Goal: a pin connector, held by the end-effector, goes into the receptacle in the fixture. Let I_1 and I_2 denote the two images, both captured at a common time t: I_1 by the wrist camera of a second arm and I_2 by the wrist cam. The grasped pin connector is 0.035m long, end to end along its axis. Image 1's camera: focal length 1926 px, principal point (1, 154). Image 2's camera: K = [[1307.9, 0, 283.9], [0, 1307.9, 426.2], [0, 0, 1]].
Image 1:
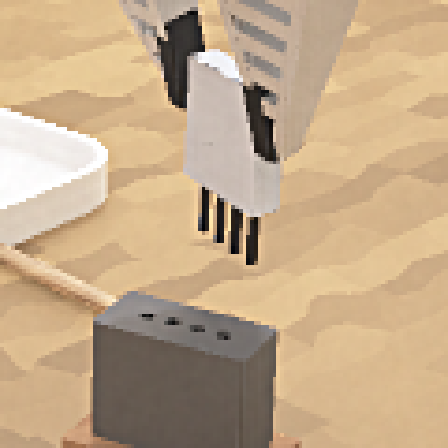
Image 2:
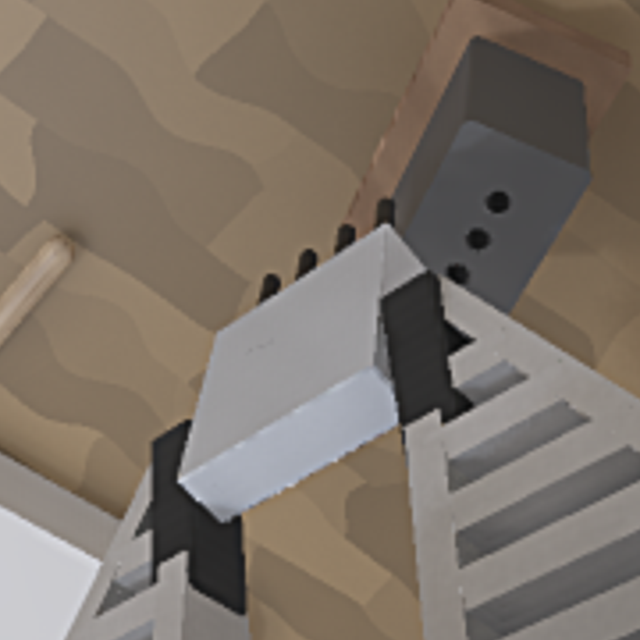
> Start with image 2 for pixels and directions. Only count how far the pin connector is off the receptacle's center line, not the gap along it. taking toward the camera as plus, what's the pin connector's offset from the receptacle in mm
+4.8 mm
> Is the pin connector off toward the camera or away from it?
toward
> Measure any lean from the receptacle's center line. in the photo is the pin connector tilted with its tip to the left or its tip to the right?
left
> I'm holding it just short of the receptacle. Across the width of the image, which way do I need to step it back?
To the right.
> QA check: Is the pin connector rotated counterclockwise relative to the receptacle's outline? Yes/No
No
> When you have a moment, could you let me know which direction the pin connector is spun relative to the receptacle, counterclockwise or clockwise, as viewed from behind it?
Clockwise
